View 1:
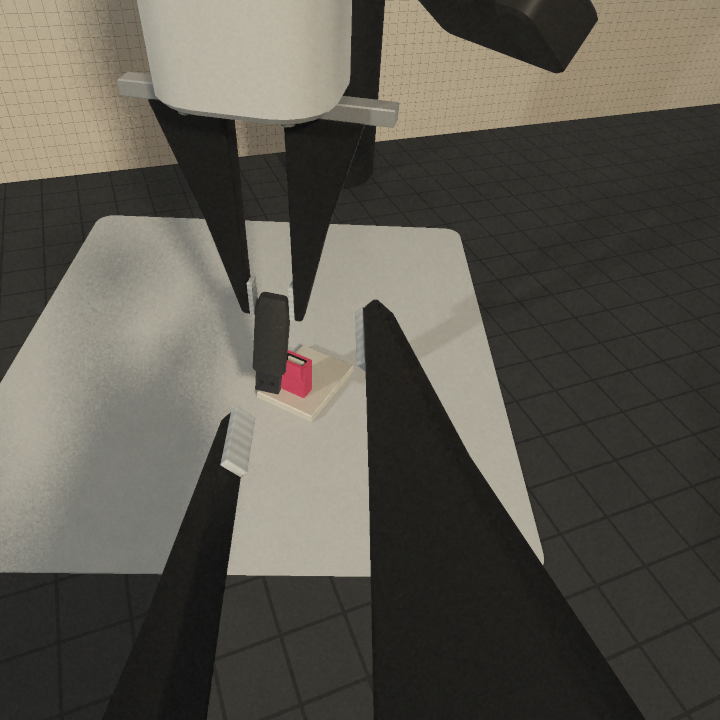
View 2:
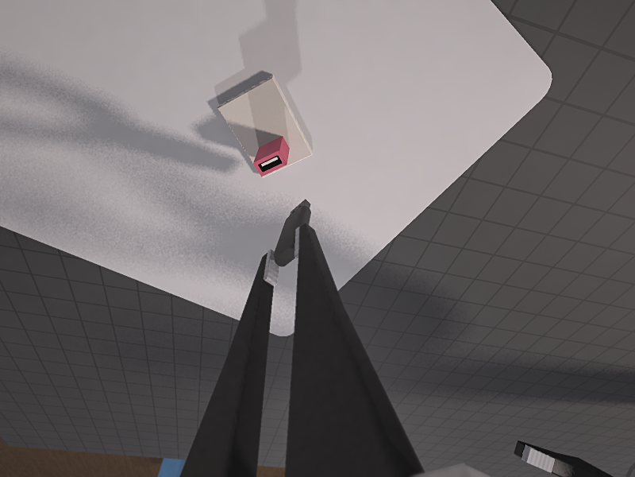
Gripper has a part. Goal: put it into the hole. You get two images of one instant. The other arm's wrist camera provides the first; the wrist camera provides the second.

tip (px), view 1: (268, 389)
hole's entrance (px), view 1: (295, 359)
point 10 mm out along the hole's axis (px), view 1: (294, 345)
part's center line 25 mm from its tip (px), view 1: (270, 347)
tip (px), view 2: (300, 208)
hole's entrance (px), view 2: (270, 163)
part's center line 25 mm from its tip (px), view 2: (295, 227)
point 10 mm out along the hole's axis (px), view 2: (267, 172)
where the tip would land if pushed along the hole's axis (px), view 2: (300, 204)
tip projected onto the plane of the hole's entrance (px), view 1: (268, 395)
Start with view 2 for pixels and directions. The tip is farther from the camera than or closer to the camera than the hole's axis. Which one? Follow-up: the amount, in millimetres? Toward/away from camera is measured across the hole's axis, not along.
21.6 mm farther
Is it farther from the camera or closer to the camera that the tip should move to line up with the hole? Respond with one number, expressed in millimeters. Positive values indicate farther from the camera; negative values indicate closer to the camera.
-21.6
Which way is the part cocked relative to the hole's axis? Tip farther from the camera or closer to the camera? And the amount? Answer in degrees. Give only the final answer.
8° farther
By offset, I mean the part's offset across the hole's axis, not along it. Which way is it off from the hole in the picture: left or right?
Right
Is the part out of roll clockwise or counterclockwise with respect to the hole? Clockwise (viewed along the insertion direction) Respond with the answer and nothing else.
counterclockwise
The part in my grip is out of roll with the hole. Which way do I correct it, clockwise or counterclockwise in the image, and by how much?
Clockwise, by 18°.
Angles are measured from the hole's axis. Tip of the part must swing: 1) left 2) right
1
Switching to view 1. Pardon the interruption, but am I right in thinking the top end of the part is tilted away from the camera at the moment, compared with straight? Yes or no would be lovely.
Yes
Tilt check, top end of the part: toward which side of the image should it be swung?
Left
